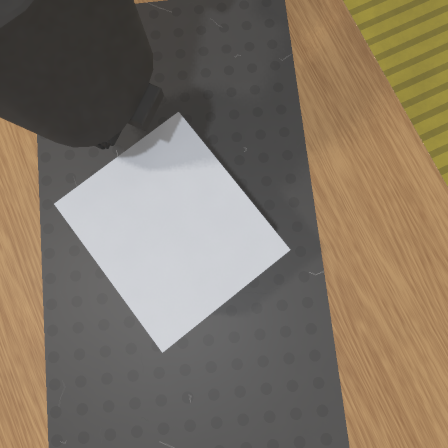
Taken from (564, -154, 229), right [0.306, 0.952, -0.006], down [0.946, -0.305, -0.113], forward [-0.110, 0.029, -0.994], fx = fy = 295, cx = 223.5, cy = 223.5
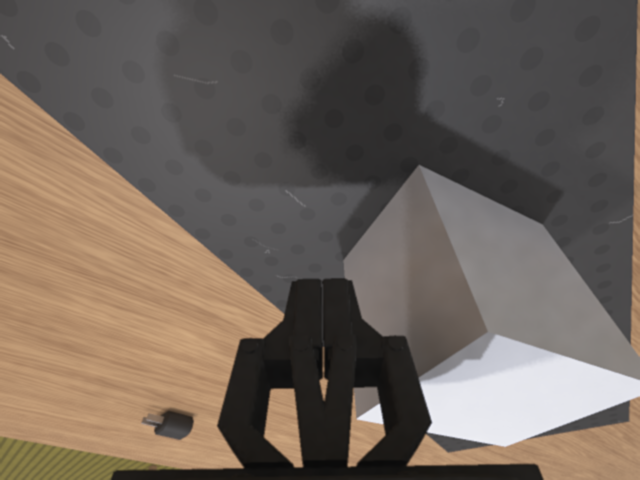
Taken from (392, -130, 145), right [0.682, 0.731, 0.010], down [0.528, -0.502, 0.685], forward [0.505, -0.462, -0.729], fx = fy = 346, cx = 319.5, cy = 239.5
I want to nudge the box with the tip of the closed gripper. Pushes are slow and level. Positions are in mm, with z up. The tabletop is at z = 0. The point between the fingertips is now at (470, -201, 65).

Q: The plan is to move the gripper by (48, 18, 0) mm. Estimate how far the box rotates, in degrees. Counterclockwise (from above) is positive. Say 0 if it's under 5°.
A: 0

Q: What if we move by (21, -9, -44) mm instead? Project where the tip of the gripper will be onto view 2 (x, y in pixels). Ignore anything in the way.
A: (336, 254)

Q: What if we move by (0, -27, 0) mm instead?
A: (274, 325)

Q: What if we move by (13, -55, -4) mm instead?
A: (254, 351)

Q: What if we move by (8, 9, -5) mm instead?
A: (352, 285)

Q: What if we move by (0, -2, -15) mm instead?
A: (318, 269)

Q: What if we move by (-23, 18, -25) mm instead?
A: (315, 194)

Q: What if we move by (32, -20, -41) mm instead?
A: (333, 278)
